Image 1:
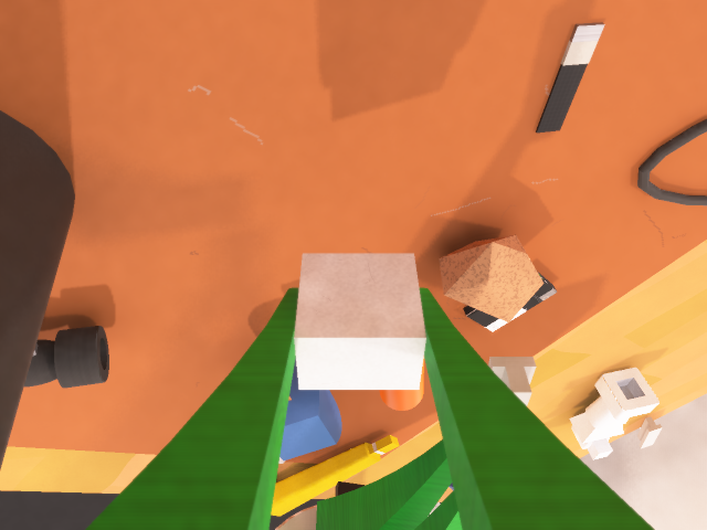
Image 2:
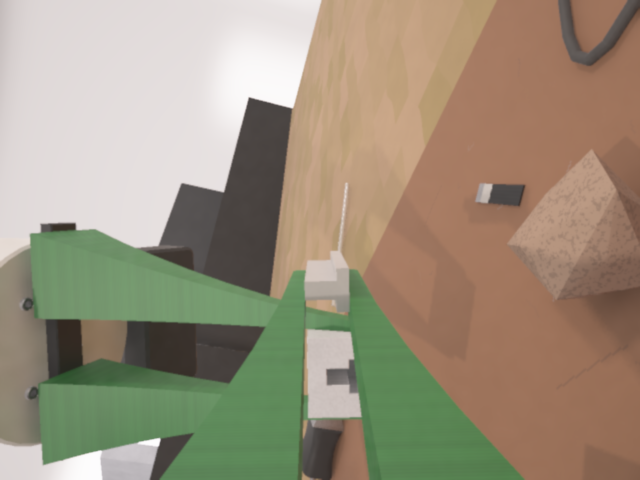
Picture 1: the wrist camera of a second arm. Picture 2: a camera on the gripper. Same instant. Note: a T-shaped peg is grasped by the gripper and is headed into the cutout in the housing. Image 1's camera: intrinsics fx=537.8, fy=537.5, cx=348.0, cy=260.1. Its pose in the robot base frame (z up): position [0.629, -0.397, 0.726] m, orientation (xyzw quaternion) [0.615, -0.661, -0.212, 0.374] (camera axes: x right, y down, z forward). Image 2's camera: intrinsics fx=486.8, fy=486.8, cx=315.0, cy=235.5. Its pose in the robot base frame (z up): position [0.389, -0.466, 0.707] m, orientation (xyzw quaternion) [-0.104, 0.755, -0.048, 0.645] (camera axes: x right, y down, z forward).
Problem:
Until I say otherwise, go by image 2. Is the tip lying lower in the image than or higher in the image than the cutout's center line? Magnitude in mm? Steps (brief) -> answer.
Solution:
Tip at [323, 267], cutout at [344, 376]
Gap along the axis ≈ 1.7 mm
Pushed straight in, it lands at [323, 266]
Its miss has a component of 110.5 px toward the top of the picture
Scale that way ≈ 3.31 px/mm
Offset = 110.5 / 3.31 = 33.4 mm
So: Higher, 33.4 mm

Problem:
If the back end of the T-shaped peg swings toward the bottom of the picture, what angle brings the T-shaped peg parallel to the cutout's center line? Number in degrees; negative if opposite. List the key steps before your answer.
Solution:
Tip at [323, 267]
30 mm back along its center line: [326, 283]
If it were straight, that would be at [326, 283]
The difference has a component of 0.0 px toward the bottom of the picture
At about 4.3 px/mm, that's 0.0 / 4.3 = 0.0 mm
Its back end leans asin(0.0 / 30) = 0° that way
So: 0
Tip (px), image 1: [516, 374]
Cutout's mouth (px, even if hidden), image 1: [359, 348]
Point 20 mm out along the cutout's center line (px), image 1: [358, 401]
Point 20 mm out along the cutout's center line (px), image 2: [348, 404]
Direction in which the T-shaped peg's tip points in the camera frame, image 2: [0.00, -0.06, 1.00]
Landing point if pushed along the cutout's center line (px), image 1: [518, 369]
